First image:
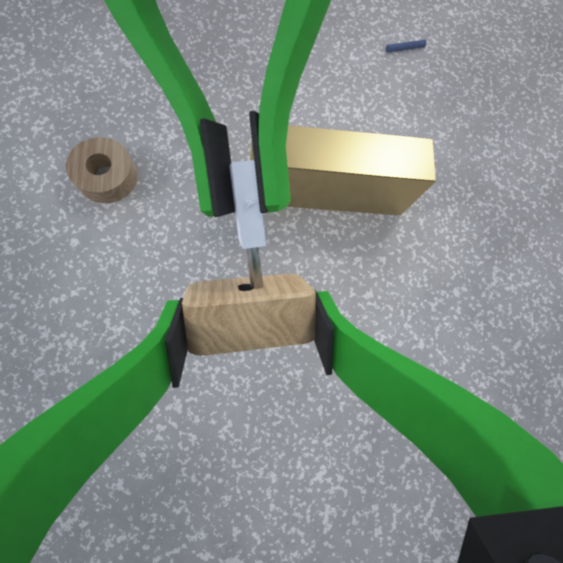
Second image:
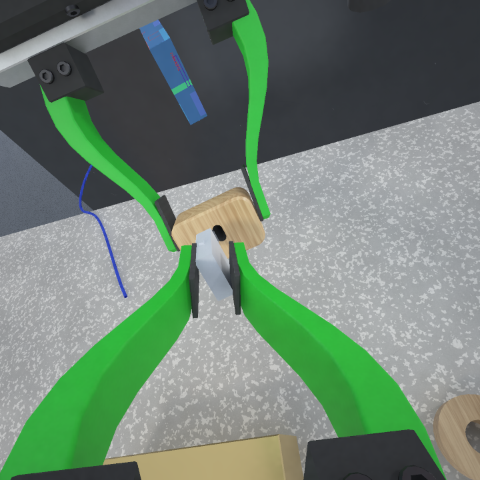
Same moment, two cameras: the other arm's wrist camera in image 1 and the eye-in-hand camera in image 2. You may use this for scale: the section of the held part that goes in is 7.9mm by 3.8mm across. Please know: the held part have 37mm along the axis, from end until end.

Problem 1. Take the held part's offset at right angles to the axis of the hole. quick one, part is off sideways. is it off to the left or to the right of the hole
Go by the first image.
to the right

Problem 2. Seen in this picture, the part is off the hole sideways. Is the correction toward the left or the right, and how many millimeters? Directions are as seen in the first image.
Toward the left, 3.6 mm

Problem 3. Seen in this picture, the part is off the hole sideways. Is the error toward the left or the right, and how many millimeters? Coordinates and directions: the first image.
Toward the right, 3.6 mm

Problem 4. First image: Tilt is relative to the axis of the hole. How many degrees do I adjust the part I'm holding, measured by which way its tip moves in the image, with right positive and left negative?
-3°
